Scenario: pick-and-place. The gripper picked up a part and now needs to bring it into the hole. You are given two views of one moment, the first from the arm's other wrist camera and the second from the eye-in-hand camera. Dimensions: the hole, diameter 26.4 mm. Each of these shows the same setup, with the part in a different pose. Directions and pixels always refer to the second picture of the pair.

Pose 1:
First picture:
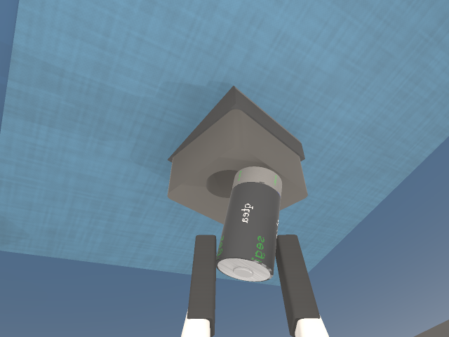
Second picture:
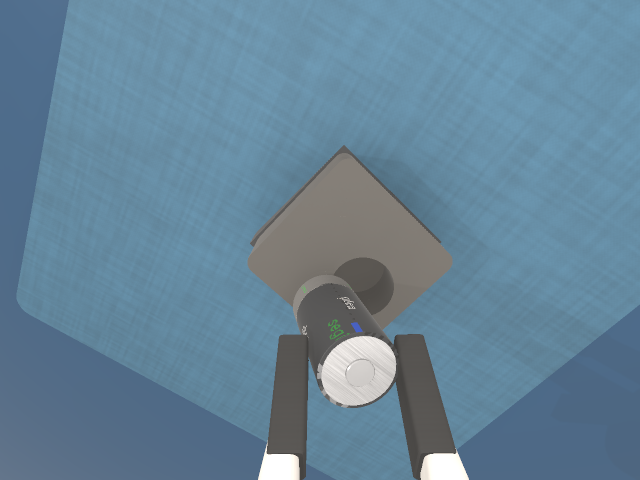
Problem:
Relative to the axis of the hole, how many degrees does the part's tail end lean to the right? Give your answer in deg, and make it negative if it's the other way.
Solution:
12
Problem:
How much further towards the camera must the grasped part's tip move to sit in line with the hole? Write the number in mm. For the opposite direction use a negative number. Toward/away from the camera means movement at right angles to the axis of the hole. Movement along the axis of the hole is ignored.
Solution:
3.9
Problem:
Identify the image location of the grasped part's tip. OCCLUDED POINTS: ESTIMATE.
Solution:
[324, 304]
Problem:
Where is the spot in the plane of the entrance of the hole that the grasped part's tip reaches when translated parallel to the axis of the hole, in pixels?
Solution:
[324, 301]

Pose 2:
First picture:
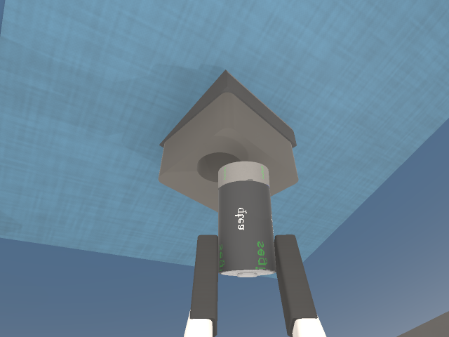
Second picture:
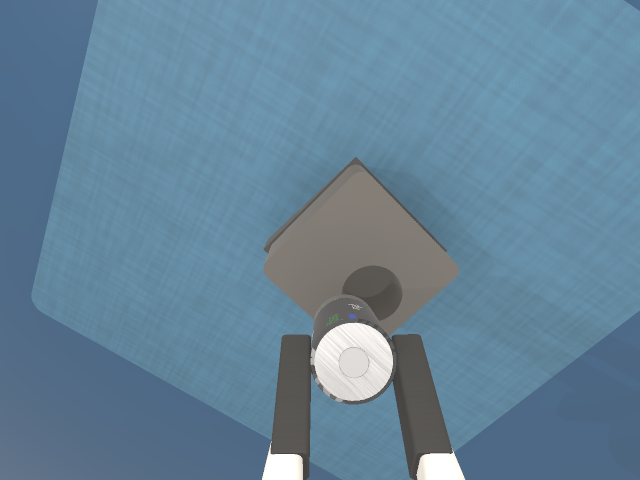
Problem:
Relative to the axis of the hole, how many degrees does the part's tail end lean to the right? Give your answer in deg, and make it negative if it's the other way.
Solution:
3
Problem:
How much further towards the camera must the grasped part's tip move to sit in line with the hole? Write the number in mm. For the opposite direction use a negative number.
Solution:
6.7
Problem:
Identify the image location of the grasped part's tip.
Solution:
[344, 325]
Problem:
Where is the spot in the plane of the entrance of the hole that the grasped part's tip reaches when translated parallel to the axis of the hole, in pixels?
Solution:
[343, 314]

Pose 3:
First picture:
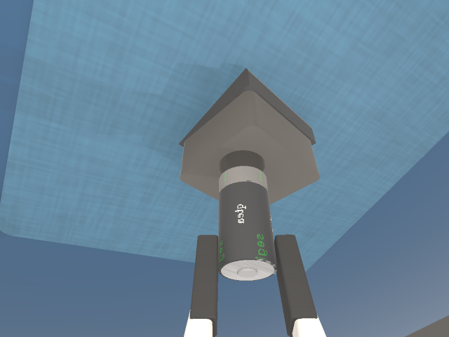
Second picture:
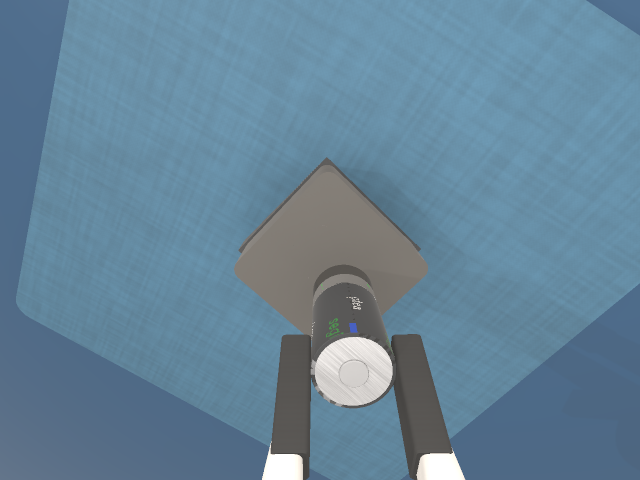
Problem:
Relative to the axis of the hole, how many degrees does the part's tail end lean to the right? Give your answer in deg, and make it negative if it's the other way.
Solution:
0
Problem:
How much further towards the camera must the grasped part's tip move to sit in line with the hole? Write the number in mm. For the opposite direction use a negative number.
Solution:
0.0
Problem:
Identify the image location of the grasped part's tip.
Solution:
[344, 303]
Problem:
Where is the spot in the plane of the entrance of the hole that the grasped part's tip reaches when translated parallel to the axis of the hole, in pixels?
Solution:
[342, 293]

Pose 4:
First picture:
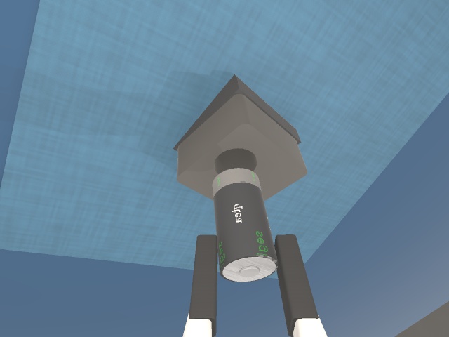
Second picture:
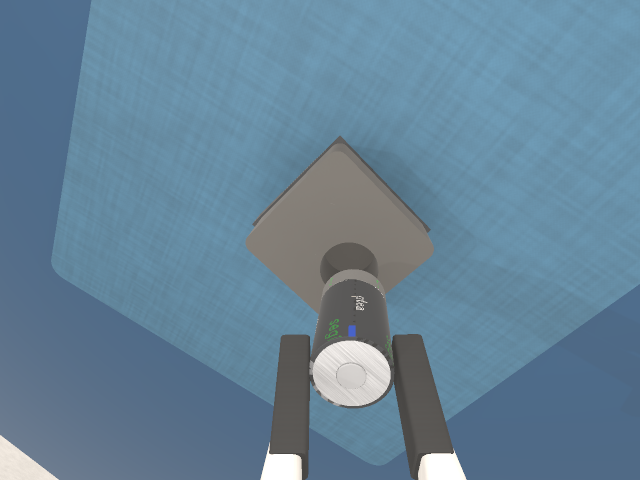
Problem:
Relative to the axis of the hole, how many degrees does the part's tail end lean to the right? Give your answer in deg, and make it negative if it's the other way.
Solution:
-1
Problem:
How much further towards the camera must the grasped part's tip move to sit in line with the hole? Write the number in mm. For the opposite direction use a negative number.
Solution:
4.3
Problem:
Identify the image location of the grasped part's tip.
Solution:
[353, 297]
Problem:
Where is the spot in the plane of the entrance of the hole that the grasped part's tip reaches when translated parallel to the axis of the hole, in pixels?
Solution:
[353, 278]

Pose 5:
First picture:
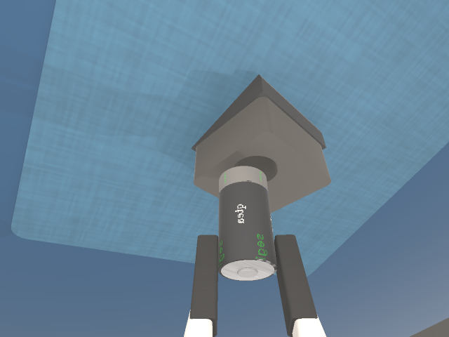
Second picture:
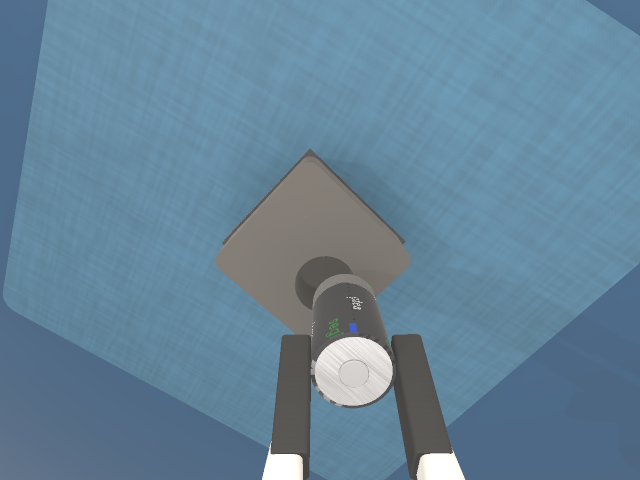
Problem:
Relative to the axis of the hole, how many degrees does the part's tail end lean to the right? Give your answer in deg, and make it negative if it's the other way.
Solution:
0
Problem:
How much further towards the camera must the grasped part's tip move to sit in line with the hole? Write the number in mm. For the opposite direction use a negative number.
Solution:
4.6
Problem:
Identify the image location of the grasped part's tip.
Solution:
[344, 303]
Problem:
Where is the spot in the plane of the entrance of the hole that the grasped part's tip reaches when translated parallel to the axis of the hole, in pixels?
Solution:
[342, 293]

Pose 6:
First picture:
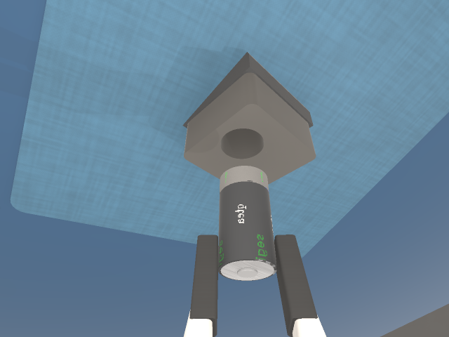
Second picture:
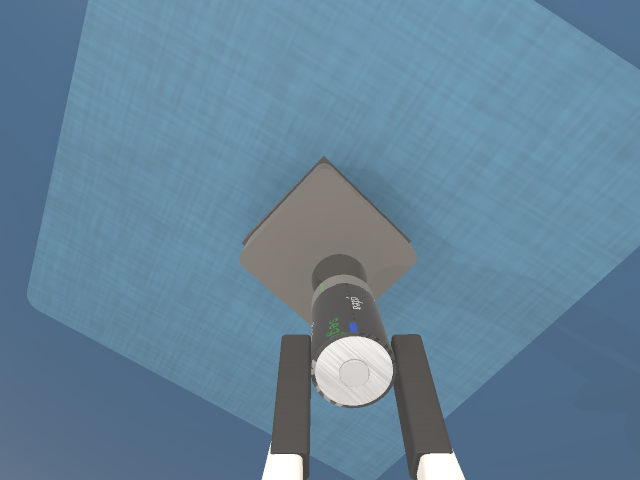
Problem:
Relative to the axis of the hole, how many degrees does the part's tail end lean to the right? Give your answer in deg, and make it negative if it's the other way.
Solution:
0
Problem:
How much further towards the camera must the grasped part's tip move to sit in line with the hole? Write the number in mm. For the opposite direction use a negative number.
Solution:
0.0
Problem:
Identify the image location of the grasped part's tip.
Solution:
[343, 303]
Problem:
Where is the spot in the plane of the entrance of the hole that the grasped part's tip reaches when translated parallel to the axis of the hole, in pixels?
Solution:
[339, 280]
